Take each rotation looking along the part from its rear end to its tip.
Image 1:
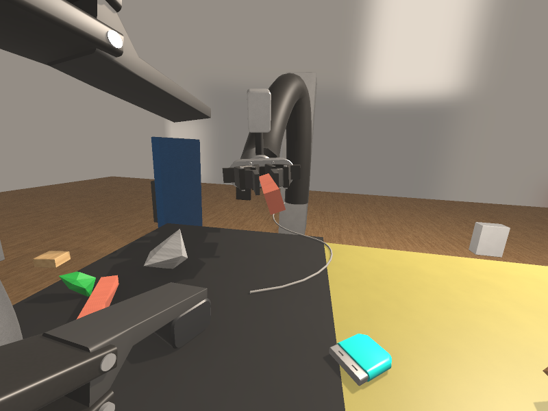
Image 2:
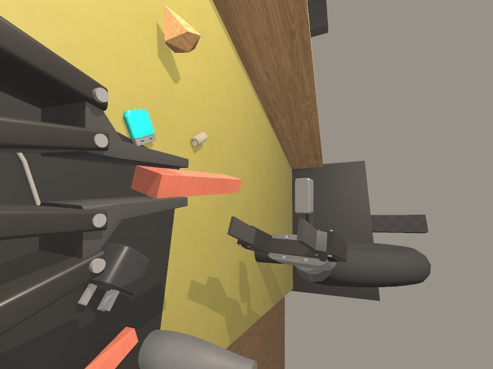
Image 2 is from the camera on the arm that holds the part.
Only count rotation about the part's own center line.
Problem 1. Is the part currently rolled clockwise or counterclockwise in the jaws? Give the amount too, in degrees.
15.4° clockwise
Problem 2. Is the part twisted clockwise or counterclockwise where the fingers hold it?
Clockwise
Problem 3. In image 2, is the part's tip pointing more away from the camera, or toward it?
Away
